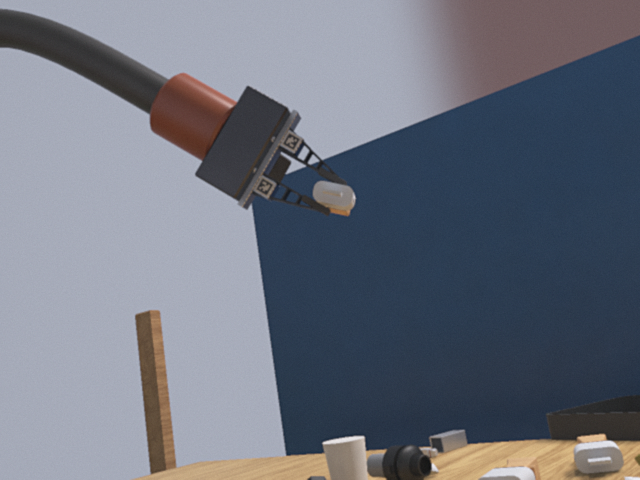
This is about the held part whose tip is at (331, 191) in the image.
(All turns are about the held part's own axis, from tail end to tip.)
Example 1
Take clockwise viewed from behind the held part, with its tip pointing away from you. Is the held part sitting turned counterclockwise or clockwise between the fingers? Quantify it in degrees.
18 deg clockwise
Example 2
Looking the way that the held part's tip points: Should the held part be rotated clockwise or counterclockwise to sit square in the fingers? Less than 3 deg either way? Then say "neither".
Counterclockwise
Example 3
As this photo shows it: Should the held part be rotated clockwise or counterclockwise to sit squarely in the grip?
Clockwise
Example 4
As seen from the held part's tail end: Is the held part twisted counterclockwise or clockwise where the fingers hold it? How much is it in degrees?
18 deg clockwise
